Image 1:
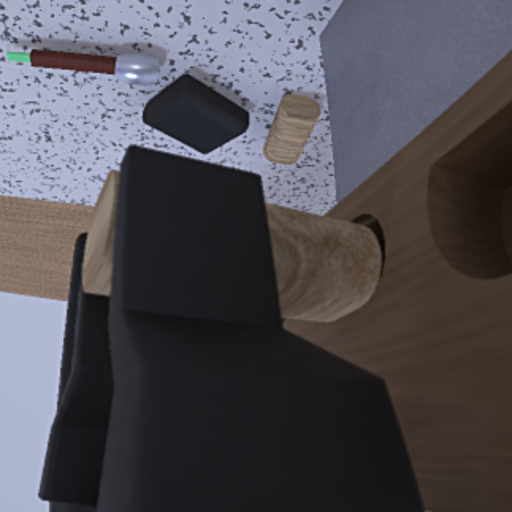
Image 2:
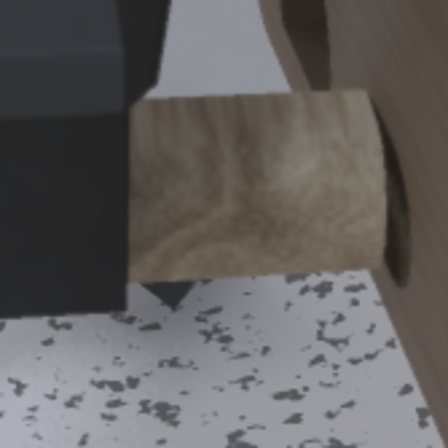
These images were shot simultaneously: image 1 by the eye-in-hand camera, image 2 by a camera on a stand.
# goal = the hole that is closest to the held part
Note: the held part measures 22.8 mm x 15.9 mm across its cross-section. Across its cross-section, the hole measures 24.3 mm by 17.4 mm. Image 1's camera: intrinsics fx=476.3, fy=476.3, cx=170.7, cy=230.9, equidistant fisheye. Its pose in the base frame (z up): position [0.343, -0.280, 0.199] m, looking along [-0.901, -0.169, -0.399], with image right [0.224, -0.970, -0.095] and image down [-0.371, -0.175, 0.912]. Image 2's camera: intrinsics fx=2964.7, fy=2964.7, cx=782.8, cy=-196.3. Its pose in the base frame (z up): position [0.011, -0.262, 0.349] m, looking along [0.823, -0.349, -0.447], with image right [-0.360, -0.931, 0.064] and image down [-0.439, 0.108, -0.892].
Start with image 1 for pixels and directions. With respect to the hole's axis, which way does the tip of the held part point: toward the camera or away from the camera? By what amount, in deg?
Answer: Away, 7°
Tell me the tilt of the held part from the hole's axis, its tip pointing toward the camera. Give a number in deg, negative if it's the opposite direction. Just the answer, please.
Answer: -7
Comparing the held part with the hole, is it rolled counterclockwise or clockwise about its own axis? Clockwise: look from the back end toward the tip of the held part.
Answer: Counterclockwise
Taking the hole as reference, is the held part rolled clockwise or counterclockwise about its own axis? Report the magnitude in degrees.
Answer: Counterclockwise, 6°
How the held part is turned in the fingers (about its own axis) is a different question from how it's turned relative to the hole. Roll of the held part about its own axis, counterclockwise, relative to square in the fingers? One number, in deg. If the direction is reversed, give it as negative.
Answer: 0
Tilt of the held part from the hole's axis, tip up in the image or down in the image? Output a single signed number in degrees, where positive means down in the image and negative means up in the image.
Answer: 0
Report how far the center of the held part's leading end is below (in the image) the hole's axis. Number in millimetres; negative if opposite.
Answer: 1.9
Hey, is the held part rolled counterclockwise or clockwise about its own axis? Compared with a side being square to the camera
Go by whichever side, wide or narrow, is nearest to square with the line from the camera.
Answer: Counterclockwise
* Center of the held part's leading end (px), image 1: [341, 274]
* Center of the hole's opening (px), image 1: [348, 265]
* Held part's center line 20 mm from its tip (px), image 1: [249, 259]
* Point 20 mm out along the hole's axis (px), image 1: [253, 248]
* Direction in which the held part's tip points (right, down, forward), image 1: [0.94, 0.17, 0.29]
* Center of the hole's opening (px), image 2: [382, 189]
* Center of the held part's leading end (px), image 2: [370, 178]
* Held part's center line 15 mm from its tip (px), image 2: [227, 185]
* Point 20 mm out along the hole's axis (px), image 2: [195, 218]
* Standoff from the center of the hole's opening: 1.4 mm
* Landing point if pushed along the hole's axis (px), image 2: [383, 175]
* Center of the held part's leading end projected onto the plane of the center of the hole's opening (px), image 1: [347, 275]
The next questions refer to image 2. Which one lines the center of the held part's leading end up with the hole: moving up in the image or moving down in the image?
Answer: Down
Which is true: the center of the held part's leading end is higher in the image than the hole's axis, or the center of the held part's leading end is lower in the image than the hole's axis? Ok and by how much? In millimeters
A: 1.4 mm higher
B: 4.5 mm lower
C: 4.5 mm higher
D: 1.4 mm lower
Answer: A
